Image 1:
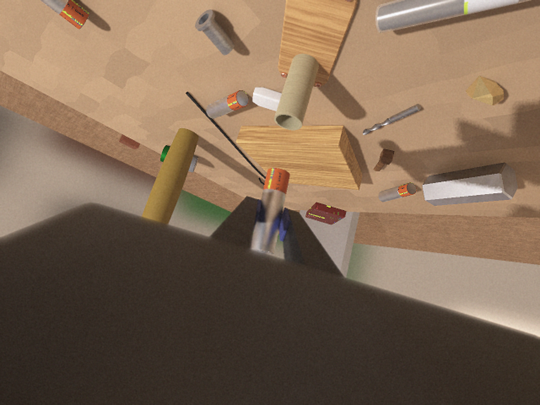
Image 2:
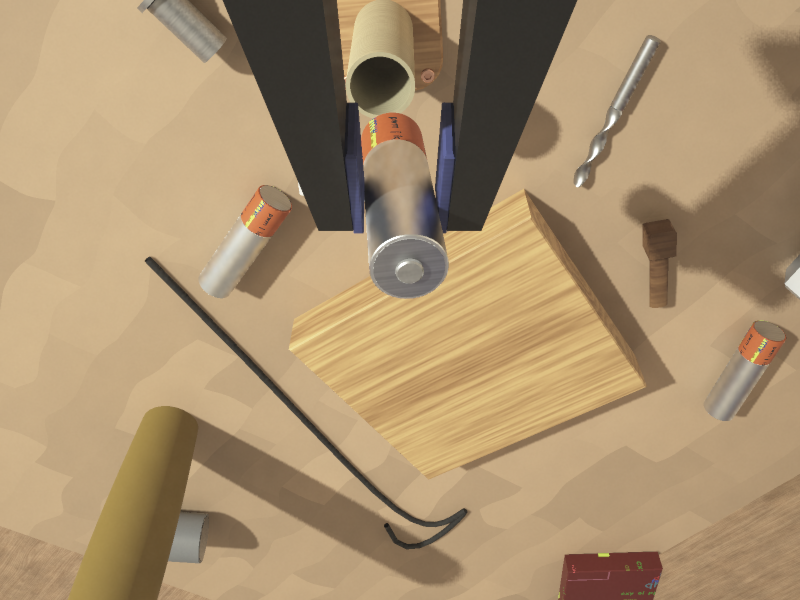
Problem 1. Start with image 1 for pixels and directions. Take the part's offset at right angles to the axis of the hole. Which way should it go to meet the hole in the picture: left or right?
Left

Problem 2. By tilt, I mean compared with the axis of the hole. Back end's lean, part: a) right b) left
a

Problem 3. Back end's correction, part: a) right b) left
b

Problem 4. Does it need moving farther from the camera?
Yes.

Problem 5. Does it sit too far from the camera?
No.

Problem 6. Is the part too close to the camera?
Yes.
